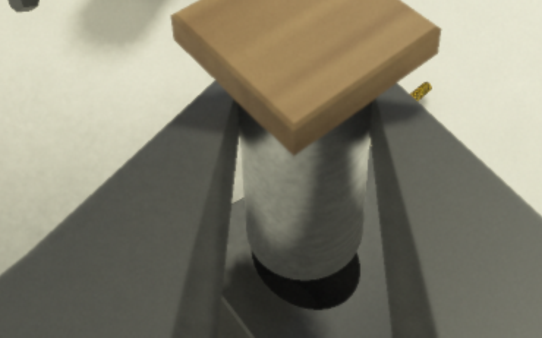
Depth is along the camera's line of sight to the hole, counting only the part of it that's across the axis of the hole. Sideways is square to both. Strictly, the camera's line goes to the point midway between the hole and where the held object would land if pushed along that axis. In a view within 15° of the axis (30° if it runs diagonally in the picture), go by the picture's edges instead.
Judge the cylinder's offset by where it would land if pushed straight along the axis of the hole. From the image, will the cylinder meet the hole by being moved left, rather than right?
No

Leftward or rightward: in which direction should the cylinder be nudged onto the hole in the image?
Rightward

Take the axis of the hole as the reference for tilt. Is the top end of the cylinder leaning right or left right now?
Left

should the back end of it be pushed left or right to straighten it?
right

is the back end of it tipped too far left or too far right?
left

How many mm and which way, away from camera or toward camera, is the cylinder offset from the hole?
1.4 mm toward the camera.

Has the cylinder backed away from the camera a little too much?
No

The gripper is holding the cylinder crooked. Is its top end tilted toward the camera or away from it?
toward
